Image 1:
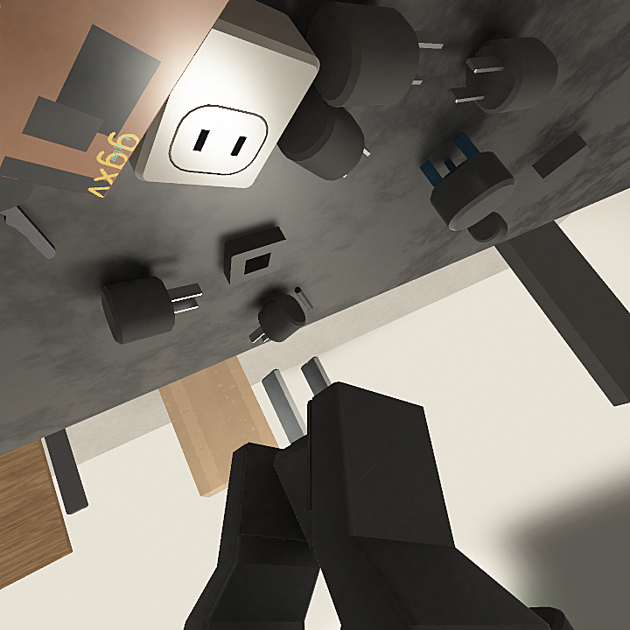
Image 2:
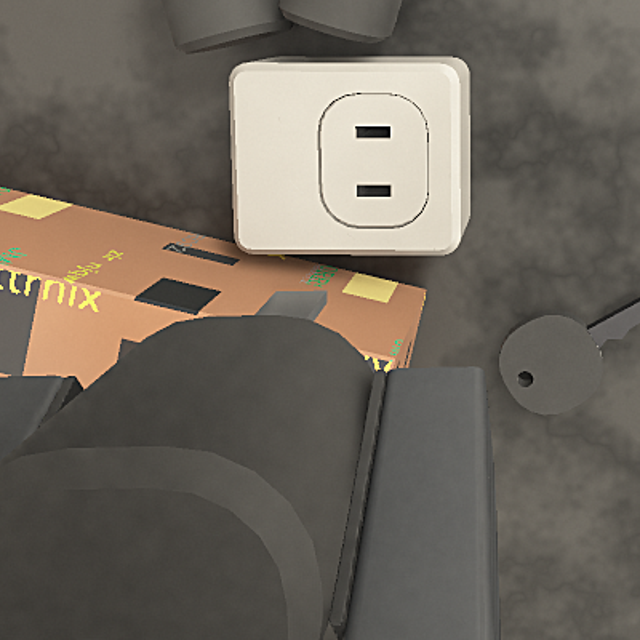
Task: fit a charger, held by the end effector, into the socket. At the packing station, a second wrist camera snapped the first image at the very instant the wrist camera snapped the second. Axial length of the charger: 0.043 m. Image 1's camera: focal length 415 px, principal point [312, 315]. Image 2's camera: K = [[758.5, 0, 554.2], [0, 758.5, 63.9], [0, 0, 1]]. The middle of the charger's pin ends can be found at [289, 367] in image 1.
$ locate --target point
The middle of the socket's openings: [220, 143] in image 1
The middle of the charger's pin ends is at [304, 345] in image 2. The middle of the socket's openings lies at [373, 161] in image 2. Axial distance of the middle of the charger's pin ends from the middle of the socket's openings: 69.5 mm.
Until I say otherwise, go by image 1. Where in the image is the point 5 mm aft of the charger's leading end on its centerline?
[298, 385]
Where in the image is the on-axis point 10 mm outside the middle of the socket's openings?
[234, 168]
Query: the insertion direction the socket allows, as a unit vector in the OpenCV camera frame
[-0.46, -0.84, 0.30]
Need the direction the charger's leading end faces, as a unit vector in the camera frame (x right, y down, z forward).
[-0.45, -0.85, 0.28]
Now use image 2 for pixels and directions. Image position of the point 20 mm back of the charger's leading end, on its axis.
[241, 436]
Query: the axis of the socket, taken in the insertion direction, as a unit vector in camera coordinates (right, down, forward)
[0.01, -0.08, 1.00]
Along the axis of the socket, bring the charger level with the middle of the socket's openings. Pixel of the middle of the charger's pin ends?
[412, 199]
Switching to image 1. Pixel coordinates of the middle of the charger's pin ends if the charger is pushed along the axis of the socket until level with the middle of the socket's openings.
[185, 162]
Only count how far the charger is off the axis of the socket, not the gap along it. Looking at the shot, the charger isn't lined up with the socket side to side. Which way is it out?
Left
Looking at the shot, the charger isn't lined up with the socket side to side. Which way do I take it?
Right
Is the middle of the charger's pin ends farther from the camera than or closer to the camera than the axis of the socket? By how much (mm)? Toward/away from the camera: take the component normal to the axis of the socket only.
0.5 mm farther
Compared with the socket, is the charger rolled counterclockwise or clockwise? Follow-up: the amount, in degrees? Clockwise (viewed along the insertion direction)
1° counterclockwise
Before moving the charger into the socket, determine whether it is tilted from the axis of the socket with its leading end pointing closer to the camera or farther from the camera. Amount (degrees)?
1° closer
